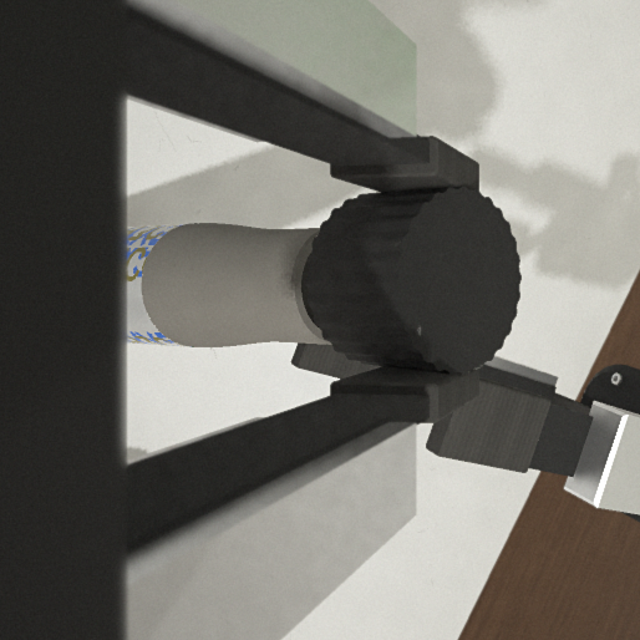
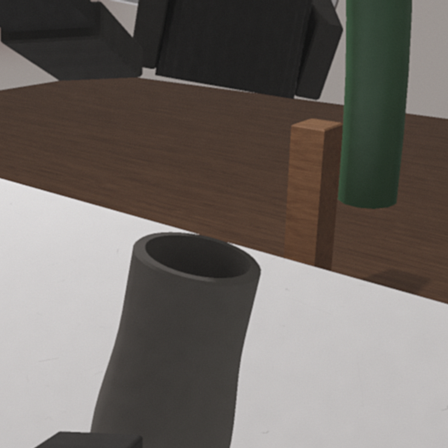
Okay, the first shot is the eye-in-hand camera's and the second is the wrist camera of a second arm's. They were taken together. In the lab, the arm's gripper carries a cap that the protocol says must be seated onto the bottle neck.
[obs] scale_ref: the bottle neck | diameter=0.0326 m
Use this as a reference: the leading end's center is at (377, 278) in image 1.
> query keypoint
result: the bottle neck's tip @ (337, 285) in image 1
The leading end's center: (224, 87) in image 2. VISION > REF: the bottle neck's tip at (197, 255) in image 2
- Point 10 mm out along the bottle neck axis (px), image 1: (365, 286)
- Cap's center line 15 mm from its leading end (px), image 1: (426, 279)
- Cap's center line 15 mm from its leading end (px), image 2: (234, 28)
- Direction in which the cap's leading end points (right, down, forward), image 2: [-0.16, 0.96, 0.24]
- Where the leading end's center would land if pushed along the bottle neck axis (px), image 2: (197, 220)
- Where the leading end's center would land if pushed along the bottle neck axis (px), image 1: (256, 278)

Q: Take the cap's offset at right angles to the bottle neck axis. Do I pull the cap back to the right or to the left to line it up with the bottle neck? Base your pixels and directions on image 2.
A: right

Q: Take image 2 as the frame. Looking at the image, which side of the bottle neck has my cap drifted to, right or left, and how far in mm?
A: Left, 2 mm

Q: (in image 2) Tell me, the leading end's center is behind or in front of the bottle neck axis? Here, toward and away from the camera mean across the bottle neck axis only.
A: Behind

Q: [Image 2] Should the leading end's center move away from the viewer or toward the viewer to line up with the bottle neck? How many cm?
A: Toward, 2.8 cm

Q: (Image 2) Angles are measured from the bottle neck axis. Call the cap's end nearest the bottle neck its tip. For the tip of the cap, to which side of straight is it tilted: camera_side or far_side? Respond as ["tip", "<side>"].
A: ["tip", "camera_side"]

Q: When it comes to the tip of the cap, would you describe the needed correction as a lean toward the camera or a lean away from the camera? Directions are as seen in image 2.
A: Away

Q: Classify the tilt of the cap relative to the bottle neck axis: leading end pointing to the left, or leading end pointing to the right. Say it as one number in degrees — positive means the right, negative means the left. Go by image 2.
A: 2
